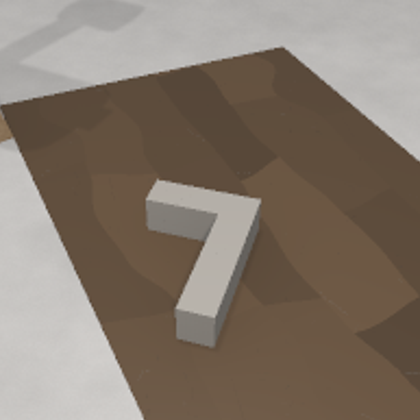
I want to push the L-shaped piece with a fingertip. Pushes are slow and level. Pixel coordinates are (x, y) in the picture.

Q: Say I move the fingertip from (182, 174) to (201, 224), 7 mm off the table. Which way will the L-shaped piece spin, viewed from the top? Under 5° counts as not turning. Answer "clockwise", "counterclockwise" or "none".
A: none
